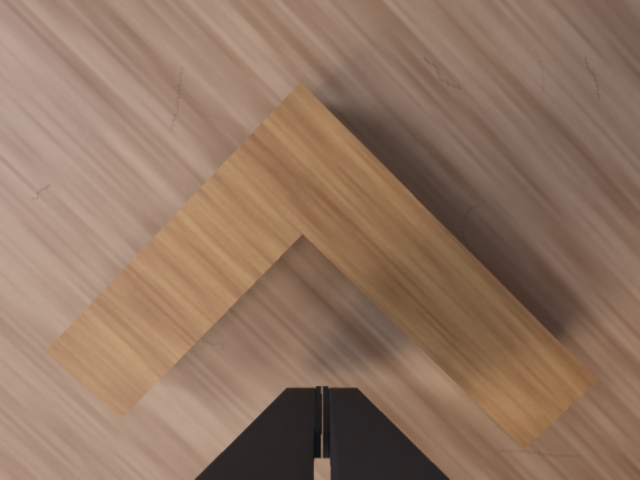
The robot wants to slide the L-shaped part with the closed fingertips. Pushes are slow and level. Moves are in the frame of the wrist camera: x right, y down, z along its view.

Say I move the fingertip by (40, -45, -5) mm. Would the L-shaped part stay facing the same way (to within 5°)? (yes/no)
no

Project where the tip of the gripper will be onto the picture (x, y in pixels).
(475, 228)

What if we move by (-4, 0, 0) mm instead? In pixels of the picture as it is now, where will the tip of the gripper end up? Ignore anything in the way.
(308, 395)
